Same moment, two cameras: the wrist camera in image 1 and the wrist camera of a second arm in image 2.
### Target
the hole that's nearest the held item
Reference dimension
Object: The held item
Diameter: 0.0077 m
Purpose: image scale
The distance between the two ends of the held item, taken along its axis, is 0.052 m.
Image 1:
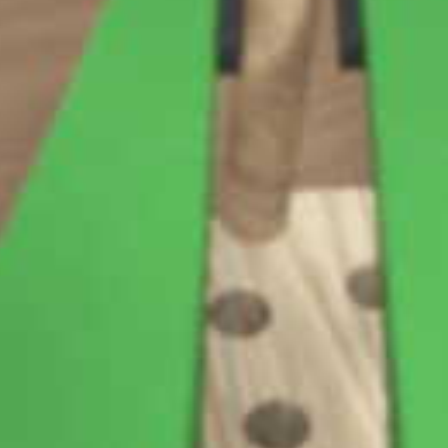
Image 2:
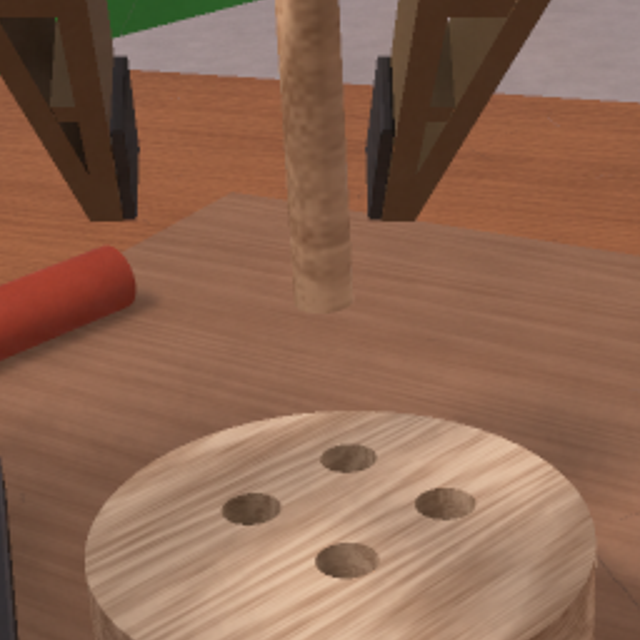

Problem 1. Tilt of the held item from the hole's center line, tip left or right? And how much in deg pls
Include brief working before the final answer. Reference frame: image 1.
Tip at [253, 219]
30 mm back along its center line: [274, 42]
If it were straight, that would be at [274, 42]
The difference has a component of 0.0 px left
At about 10.22 px/mm, that's 0.0 / 10.22 = 0.0 mm
Its rear end leans asin(0.0 / 30) = 0° that way
Answer: 0 degrees

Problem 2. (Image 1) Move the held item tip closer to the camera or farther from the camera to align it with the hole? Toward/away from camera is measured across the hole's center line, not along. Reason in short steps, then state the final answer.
Image 1: tip at [253, 219], hole at [239, 313]
Image 2: tip at [323, 301], hole at [348, 458]
Let g be the gap along the axis, d the offset away from image 1's camera, and s the offset to the right in image 1
s ≈ 0.1 mm
In image 1 it looks 11.3 mm out along the axis: 0.55 g + 0.84 d = 11.3
In image 2 it looks 20.5 mm out along the axis: 0.87 g + 0.19 d - 0.46 s = 20.5
Solving: g = 24.1 mm, d = -2.3 mm
Answer: farther
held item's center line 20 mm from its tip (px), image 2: [315, 155]
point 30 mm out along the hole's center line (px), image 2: [338, 256]
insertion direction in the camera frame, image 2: [0.07, 0.91, 0.41]
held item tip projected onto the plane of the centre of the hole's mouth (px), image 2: [333, 462]
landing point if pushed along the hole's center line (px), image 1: [238, 328]
